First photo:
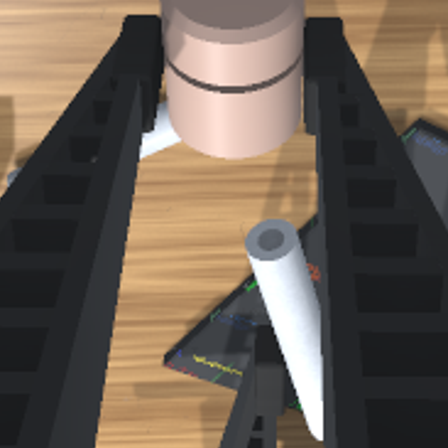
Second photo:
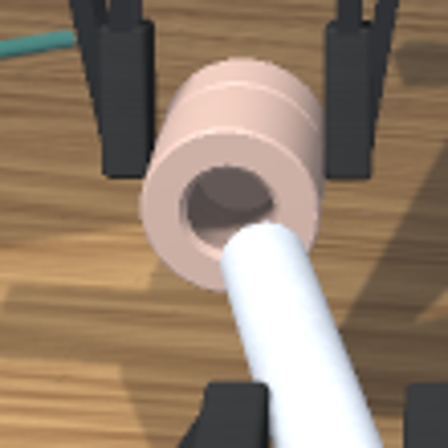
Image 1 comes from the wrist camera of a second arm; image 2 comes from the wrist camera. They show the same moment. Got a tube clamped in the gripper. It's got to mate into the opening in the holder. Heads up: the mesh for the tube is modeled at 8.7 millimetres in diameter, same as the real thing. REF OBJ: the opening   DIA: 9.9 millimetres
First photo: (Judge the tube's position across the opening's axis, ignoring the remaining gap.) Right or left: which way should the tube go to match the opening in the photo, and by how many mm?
Left, 5.4 mm
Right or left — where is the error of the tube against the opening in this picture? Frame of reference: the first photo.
Right
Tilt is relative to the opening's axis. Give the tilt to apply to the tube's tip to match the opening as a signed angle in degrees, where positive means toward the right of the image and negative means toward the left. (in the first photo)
+12°
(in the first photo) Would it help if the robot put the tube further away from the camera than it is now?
Yes
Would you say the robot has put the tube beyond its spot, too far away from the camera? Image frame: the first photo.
No
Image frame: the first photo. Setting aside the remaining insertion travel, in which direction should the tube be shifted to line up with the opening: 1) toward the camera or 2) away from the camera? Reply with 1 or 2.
2
